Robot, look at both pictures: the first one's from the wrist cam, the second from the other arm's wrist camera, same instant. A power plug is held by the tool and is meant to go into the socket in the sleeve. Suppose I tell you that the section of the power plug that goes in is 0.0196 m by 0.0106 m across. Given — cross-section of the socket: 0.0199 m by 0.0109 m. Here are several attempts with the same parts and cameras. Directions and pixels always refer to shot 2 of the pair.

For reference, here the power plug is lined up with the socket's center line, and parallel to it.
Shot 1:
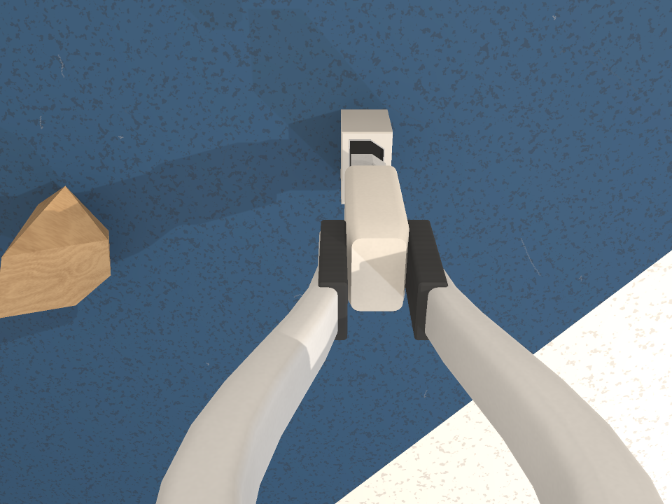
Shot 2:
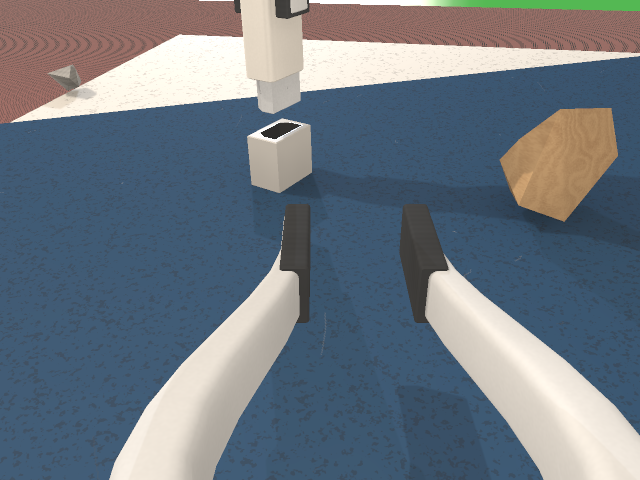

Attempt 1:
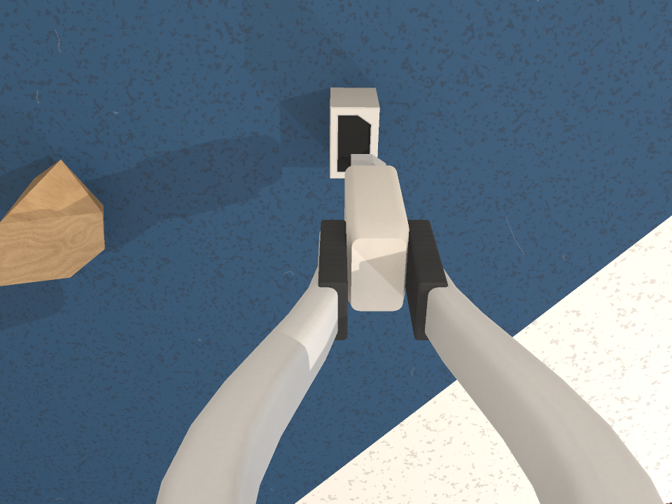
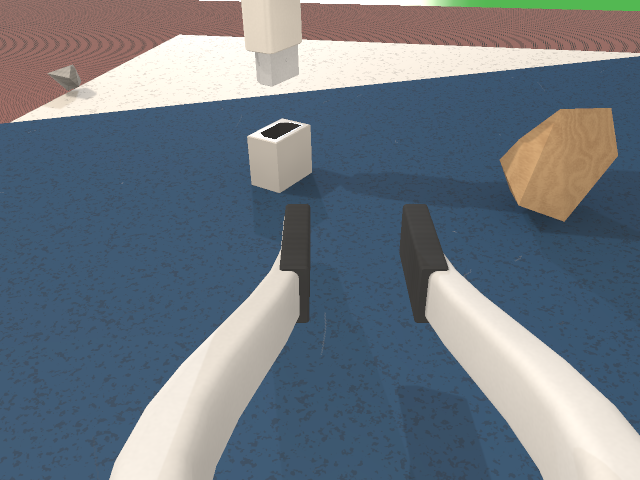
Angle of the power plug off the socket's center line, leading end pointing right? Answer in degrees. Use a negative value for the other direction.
0
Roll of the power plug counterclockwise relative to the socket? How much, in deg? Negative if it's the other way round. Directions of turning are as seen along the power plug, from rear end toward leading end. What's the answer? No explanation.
1
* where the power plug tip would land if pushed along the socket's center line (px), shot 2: (279, 124)
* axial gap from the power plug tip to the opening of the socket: 21 mm

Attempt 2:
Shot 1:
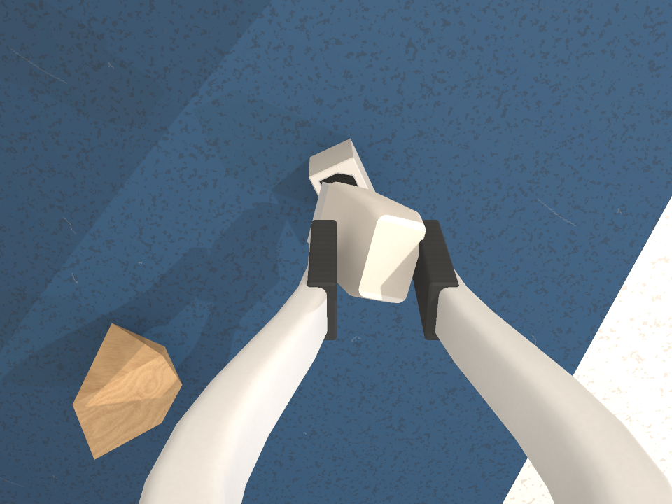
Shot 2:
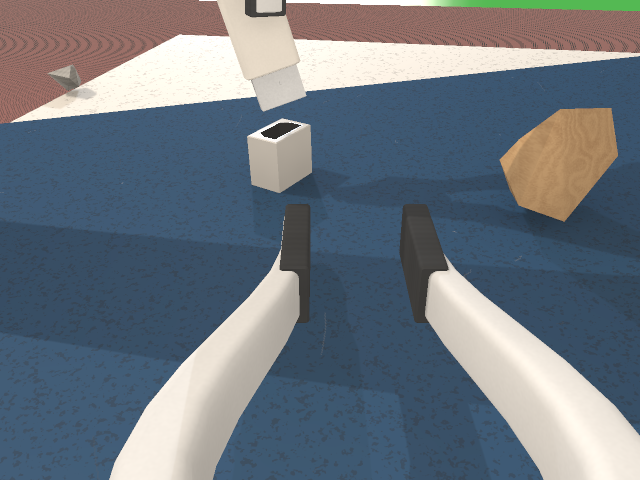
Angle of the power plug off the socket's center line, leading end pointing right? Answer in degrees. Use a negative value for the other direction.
15
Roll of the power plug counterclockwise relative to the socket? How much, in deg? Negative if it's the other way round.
-42
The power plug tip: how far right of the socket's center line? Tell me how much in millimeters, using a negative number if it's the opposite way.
2
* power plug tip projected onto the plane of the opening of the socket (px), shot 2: (284, 134)
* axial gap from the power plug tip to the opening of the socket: 14 mm

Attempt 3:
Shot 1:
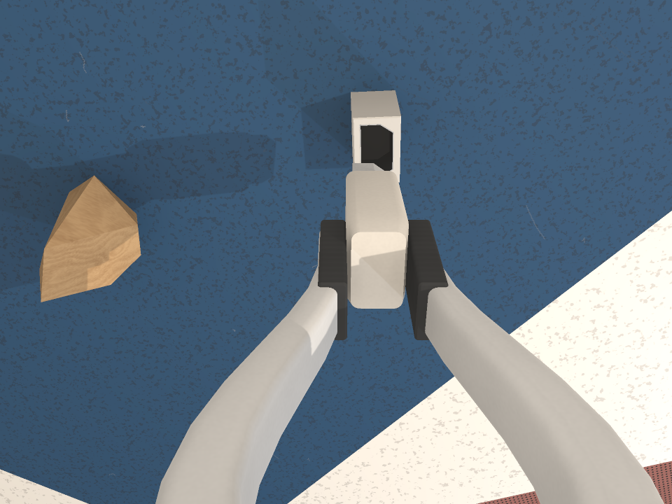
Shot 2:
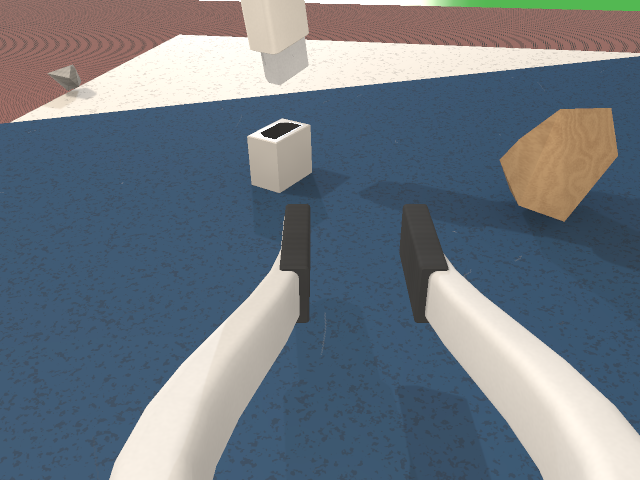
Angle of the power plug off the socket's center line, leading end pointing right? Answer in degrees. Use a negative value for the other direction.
6
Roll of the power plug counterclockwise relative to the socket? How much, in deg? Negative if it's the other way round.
-2
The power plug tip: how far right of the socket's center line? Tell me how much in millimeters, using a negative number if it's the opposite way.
4
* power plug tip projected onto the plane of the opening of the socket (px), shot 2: (288, 130)
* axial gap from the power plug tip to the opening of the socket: 26 mm

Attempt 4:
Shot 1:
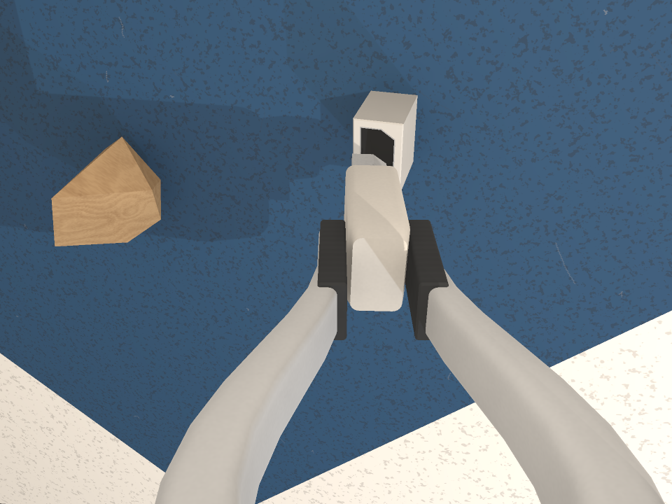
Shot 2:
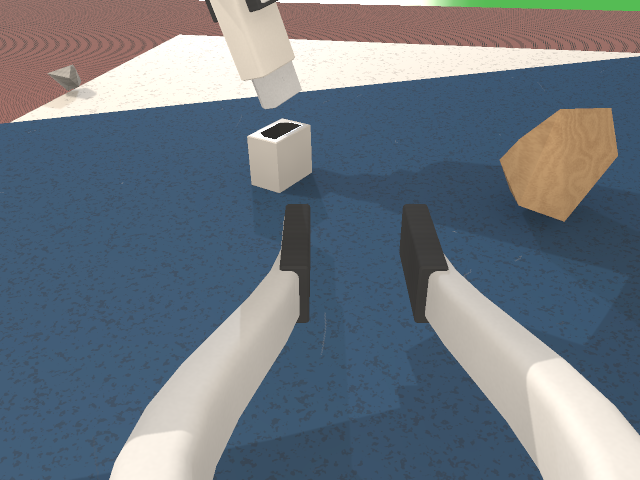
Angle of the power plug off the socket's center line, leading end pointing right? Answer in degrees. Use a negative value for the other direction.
17
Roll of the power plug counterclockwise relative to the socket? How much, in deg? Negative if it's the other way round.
-2
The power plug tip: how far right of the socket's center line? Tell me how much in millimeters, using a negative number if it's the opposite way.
1
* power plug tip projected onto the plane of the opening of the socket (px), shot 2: (282, 128)
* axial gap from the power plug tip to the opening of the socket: 13 mm

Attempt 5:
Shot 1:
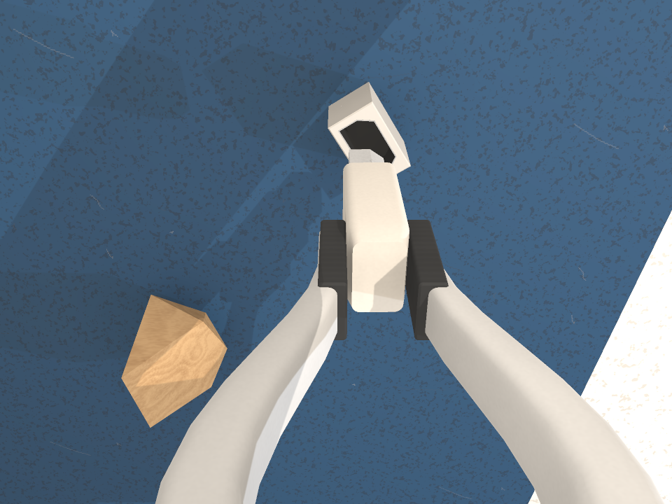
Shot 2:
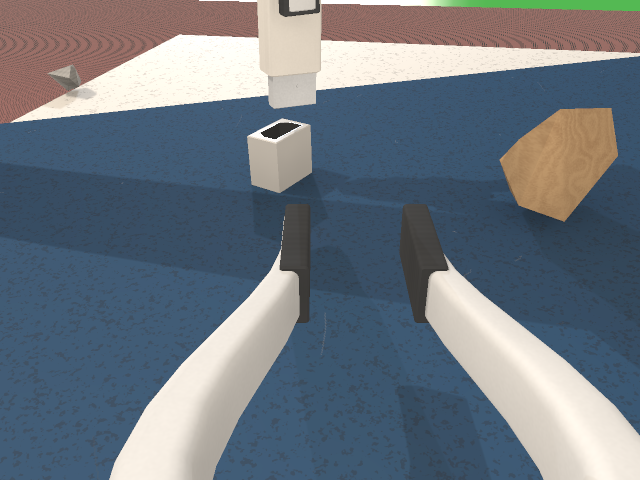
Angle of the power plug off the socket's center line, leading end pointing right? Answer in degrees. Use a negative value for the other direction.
-2
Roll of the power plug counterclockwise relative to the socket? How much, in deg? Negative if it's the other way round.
-32
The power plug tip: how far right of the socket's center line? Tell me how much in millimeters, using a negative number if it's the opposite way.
6
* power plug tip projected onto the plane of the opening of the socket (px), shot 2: (292, 129)
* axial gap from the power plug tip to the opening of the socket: 12 mm
